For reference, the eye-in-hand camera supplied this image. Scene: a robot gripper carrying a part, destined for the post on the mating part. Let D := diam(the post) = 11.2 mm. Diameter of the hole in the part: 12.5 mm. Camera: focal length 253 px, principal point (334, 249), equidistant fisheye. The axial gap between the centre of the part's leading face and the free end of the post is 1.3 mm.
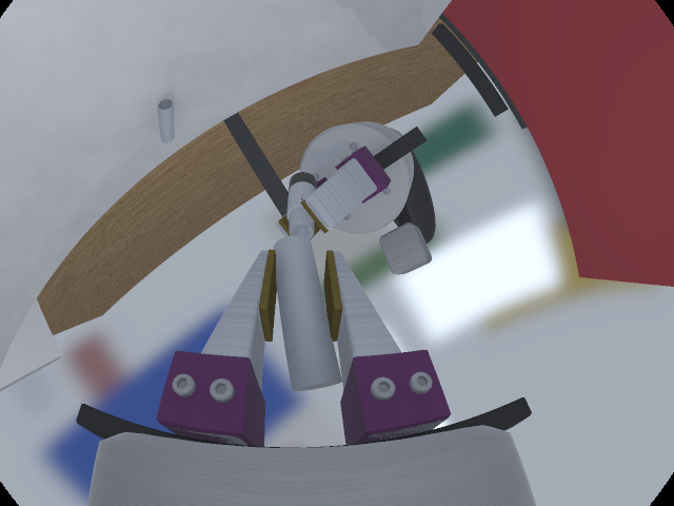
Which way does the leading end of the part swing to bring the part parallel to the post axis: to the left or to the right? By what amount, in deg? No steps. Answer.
9 degrees right
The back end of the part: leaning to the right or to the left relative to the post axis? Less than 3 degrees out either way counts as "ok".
right
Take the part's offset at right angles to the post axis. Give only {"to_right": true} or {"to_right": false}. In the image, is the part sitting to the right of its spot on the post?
{"to_right": false}
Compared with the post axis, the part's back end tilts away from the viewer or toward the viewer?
away
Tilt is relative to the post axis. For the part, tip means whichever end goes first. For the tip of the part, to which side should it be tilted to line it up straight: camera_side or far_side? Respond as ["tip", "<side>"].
["tip", "far_side"]
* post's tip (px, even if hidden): (301, 244)
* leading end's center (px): (292, 247)
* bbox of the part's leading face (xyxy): [272, 234, 311, 258]
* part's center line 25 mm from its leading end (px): (301, 306)
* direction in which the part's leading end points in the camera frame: [-0.21, -0.79, 0.57]
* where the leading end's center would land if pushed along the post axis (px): (292, 245)
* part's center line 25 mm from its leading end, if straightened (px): (290, 306)
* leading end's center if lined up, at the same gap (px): (301, 247)
